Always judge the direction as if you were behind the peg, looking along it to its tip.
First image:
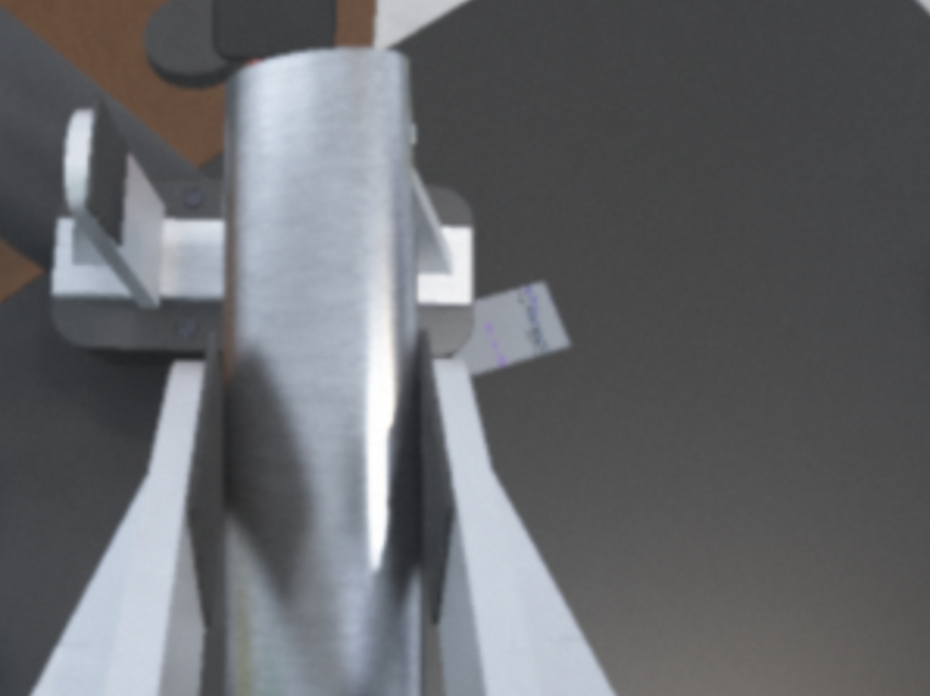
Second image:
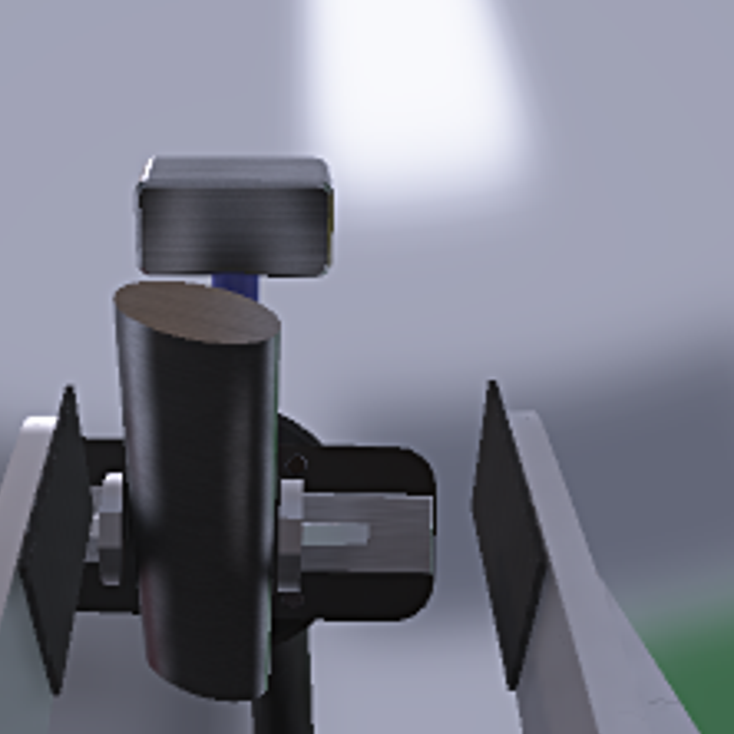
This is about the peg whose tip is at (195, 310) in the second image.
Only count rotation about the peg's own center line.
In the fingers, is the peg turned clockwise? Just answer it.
No
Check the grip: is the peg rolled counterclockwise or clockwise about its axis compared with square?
Counterclockwise
